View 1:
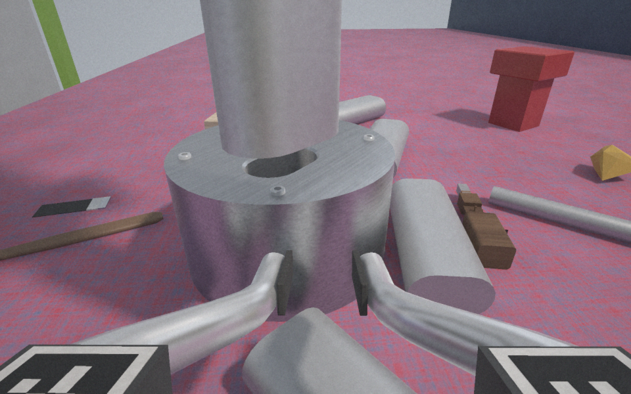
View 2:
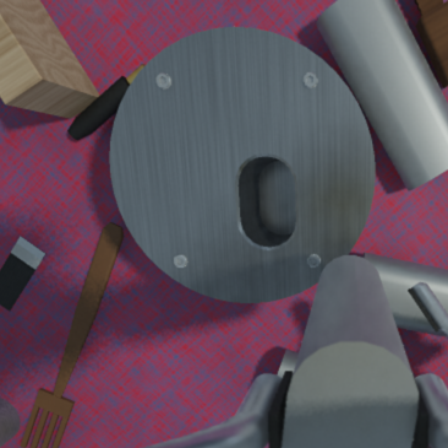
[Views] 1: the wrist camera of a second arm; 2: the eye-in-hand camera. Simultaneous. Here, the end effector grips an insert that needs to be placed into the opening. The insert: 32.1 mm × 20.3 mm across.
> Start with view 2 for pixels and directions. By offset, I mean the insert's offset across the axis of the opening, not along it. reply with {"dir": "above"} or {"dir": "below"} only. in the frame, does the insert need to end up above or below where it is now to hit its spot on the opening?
{"dir": "above"}
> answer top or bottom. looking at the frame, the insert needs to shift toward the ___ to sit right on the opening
top
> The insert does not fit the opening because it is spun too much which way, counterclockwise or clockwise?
clockwise
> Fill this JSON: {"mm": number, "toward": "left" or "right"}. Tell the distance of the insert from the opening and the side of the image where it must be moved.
{"mm": 29.3, "toward": "left"}
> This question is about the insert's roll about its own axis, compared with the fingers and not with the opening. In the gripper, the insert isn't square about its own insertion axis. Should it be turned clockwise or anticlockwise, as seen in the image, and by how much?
anticlockwise, 8°
